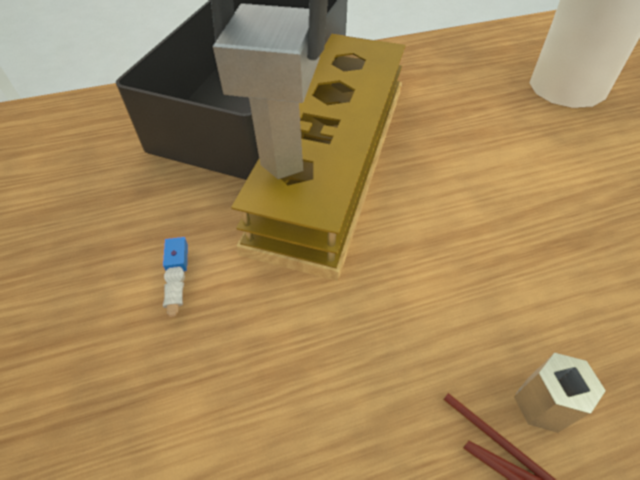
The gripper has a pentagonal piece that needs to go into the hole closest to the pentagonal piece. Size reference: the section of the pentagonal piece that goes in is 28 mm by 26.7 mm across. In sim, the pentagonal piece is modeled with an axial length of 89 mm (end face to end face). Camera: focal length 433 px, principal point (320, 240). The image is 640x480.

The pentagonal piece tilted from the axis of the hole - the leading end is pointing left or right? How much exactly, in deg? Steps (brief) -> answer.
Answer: Leading end at (283, 163)
50 mm back along its center line: (275, 95)
If it were straight, that would be at (277, 94)
The difference has a component of 1.7 px left
At about 1.82 px/mm, that's 1.7 / 1.82 = 0.9 mm
Its back end leans asin(0.9 / 50) = 1° that way, so its leading end points right
So: Right, 1 deg

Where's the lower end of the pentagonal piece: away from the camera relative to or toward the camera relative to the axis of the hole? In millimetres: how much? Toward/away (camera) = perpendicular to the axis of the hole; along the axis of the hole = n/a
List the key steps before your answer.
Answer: Leading end at (283, 163), hole at (295, 170)
Gap along the axis ≈ 9.5 mm
Pushed straight in, it lands at (284, 173)
Its miss has a component of 2.8 px toward the camera
Scale that way ≈ 1.05 px/mm
Offset = 2.8 / 1.05 = 2.7 mm
So: Toward, 2.7 mm

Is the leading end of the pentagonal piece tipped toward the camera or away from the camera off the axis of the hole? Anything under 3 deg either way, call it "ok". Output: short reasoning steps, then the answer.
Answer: If it were straight, the pentagonal piece would be seen about 48° from end-on
It's seen about 48° from end-on
Its back end leans 48 - 48 = 0°
So: ok

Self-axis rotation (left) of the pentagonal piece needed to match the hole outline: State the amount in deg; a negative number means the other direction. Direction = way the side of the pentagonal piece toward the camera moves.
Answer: 6
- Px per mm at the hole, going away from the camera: 1.0
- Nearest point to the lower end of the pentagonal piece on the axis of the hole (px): (294, 159)
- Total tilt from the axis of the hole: 1 deg
